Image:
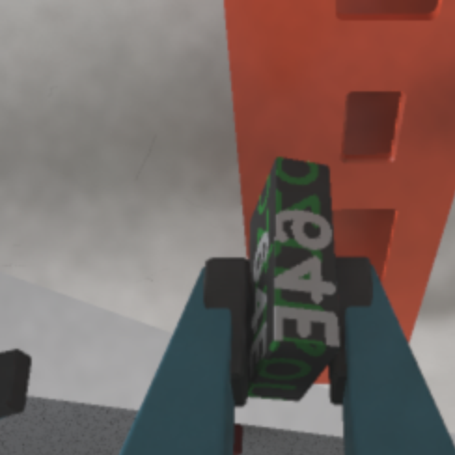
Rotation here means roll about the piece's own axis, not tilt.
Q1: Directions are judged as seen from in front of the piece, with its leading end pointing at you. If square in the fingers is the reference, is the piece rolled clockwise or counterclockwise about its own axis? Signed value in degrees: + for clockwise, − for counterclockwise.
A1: -16
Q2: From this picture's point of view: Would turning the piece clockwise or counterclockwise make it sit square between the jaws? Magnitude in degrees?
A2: 16° counterclockwise
